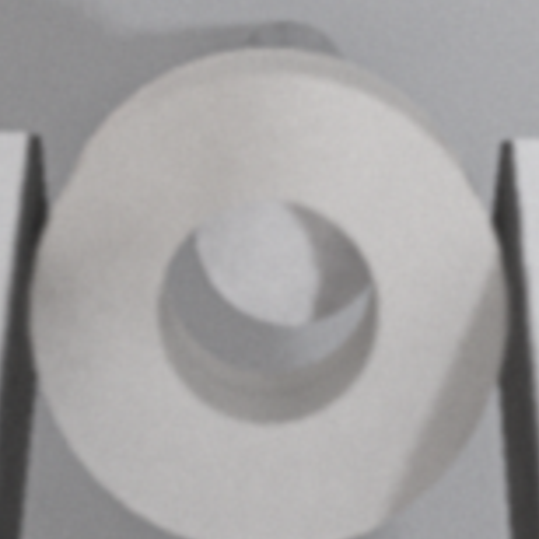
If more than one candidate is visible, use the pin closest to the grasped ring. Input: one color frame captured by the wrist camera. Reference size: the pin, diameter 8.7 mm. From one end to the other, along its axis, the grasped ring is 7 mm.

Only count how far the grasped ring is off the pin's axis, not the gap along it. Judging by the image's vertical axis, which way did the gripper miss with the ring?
Down
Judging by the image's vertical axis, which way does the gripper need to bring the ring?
Up
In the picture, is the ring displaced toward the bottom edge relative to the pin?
Yes
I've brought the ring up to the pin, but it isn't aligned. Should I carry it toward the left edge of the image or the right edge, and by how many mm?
The right edge, 1.0 mm
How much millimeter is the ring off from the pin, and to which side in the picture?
1.0 mm to the left
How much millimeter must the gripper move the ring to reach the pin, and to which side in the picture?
1.0 mm to the right
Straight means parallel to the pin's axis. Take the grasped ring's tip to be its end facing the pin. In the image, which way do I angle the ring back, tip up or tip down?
Tip down
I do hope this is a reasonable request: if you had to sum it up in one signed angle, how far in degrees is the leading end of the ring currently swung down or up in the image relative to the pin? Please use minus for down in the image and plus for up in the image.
+2.9°
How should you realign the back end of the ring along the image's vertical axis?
Tilt it up
